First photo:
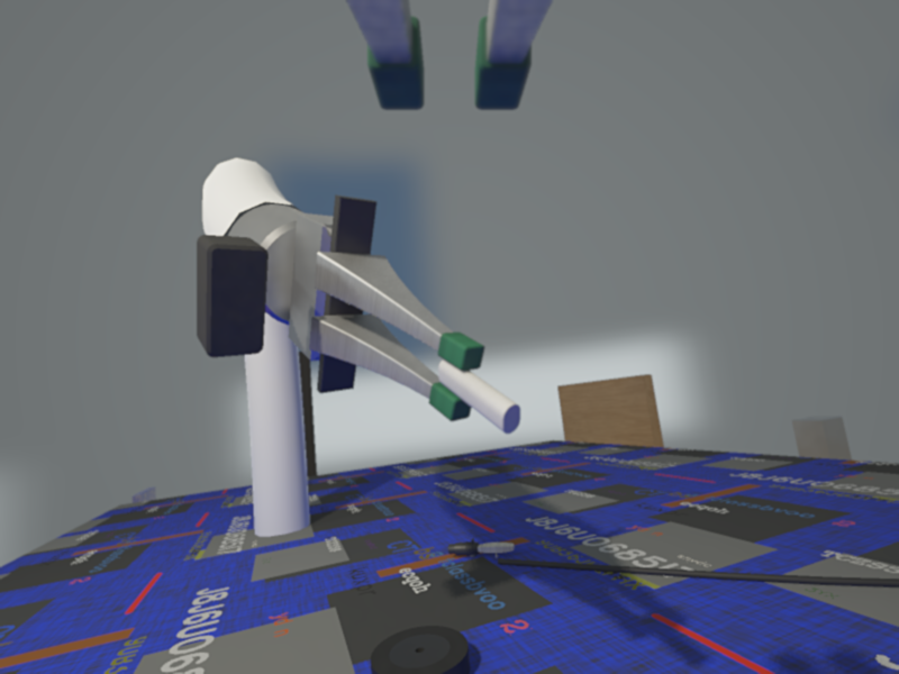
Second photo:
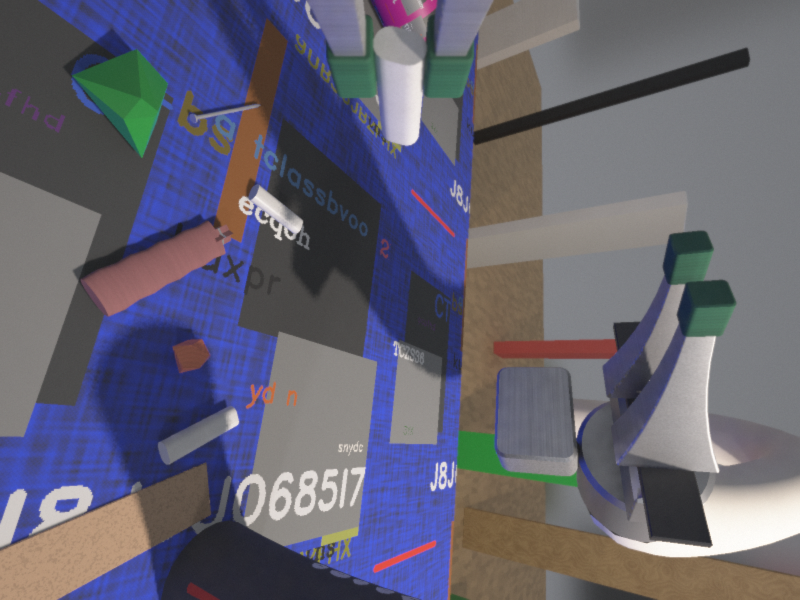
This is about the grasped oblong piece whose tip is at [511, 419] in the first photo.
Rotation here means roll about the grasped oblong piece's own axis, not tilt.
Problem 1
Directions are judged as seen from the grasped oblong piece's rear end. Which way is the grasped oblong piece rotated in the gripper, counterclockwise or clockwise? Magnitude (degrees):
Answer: clockwise, 16 deg
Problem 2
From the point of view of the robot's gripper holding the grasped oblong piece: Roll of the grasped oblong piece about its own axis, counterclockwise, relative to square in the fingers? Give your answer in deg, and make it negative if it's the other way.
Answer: -16
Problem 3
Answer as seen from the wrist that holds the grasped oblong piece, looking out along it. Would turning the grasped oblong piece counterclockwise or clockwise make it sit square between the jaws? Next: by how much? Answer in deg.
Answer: counterclockwise, 16 deg
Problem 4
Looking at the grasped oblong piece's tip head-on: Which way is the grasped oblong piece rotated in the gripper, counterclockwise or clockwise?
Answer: counterclockwise
